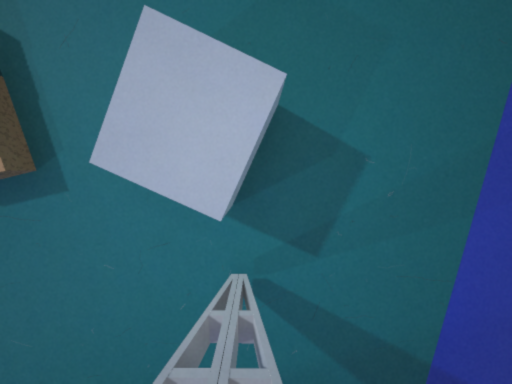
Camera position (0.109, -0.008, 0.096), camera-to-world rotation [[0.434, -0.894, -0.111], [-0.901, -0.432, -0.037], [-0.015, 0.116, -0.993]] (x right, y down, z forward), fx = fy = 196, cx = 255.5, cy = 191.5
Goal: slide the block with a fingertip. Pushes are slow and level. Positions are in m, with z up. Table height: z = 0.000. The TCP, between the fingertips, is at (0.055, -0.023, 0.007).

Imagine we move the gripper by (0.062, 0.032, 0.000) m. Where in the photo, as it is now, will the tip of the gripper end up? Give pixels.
(233, 135)

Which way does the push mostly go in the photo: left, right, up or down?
up

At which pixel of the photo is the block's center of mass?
(198, 128)

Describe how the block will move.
It slides, and turns counterclockwise by about 25° (seen from above).
